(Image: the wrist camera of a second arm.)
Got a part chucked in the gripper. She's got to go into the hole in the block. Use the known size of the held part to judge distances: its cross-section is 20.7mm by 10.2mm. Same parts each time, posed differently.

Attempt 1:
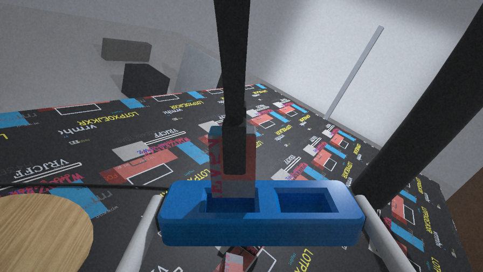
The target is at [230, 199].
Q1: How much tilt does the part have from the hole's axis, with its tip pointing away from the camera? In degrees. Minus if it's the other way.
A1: -2

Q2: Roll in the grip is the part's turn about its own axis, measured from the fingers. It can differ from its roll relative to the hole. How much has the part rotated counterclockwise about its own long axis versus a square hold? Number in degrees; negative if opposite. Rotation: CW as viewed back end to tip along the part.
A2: 0
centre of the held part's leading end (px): [233, 192]
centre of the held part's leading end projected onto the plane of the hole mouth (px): [234, 194]

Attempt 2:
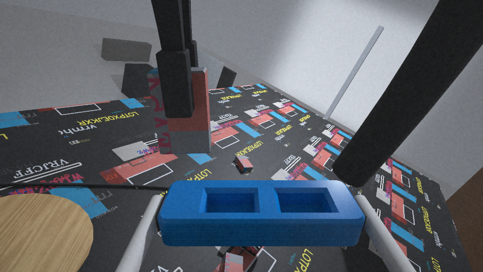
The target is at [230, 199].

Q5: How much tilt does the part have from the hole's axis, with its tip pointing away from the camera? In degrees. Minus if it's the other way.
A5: -2

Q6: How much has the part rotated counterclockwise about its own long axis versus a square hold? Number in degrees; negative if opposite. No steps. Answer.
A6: 0
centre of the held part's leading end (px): [187, 148]
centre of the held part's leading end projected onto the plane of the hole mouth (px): [193, 199]

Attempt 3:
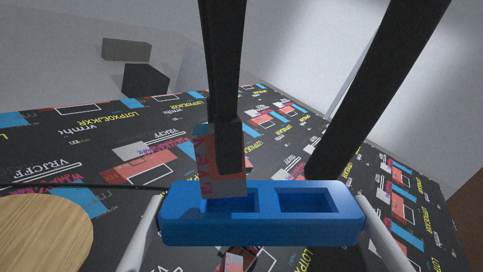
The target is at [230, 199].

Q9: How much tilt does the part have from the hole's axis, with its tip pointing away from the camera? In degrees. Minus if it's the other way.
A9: -1

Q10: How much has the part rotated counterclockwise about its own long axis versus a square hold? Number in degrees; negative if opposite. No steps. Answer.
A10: -11
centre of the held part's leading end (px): [225, 191]
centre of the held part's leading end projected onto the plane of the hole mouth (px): [225, 200]

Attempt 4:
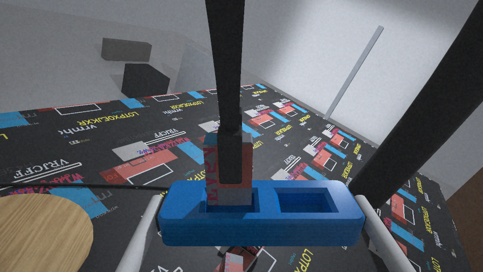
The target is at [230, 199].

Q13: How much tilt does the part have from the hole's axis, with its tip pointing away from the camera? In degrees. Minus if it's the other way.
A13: 0

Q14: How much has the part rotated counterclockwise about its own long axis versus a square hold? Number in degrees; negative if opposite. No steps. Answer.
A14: 0
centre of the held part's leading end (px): [230, 198]
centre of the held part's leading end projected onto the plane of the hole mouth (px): [230, 199]

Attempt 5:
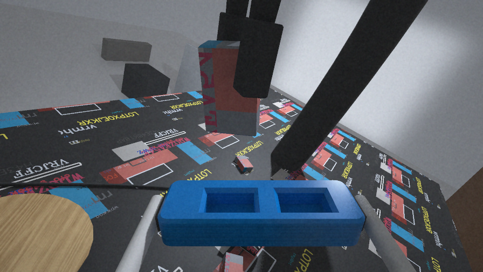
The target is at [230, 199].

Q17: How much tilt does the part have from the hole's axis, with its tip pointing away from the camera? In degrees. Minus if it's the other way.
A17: 4

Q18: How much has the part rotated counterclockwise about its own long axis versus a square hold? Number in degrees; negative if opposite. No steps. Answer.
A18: -31
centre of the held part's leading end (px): [233, 128]
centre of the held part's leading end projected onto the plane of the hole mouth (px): [234, 199]

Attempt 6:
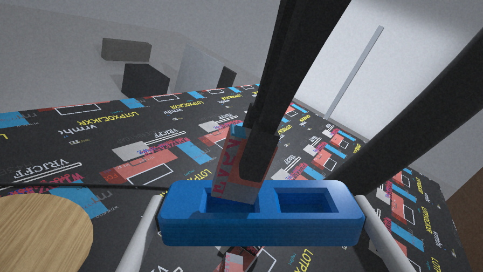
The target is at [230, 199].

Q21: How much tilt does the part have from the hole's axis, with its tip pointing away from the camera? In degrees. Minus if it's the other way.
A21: 1

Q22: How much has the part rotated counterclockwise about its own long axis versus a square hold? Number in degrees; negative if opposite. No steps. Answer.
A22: 0
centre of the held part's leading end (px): [231, 194]
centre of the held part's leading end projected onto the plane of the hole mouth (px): [232, 199]

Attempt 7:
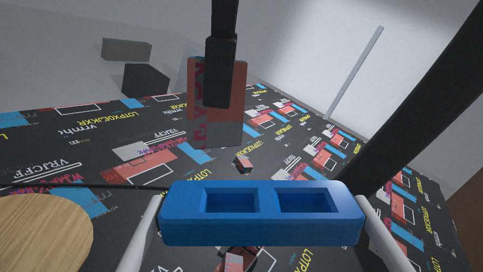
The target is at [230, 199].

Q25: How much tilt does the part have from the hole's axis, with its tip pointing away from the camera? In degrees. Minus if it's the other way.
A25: -12

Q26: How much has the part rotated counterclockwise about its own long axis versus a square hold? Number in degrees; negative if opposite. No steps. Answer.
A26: 27
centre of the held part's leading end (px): [214, 144]
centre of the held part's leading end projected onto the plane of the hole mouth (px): [217, 204]

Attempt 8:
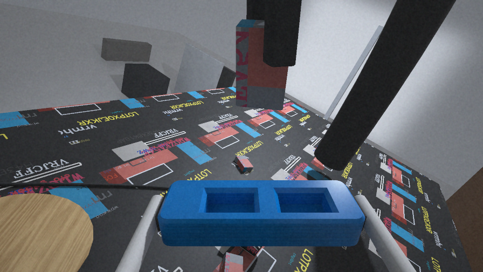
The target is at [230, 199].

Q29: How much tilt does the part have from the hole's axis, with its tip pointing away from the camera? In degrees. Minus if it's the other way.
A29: 10

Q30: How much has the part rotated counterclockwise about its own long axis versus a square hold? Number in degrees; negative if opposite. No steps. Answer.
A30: -23
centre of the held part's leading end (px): [260, 103]
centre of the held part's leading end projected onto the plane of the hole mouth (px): [257, 182]
